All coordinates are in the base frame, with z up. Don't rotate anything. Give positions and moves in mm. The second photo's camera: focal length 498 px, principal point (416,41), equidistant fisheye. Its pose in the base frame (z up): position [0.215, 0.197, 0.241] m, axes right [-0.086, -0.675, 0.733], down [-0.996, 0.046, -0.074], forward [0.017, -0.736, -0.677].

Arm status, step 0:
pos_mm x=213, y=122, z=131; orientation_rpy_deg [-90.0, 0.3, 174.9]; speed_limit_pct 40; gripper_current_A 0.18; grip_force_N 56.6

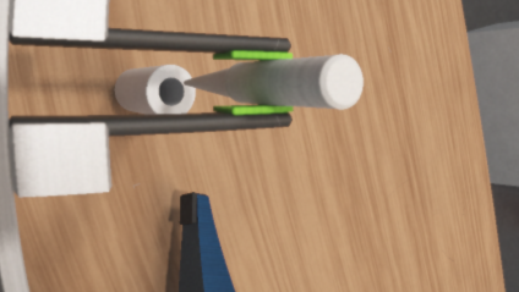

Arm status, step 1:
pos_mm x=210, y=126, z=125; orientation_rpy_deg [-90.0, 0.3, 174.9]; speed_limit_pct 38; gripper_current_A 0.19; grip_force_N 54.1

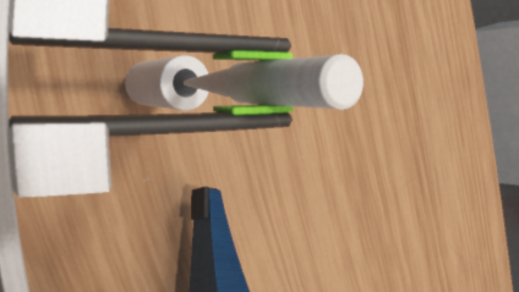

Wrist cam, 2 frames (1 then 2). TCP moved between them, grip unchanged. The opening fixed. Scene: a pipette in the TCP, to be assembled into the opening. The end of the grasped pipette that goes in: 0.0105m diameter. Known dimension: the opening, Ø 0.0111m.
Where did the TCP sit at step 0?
x=213, y=122, z=131
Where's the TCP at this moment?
x=210, y=126, z=125
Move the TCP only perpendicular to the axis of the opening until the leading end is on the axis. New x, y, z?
x=210, y=126, z=125
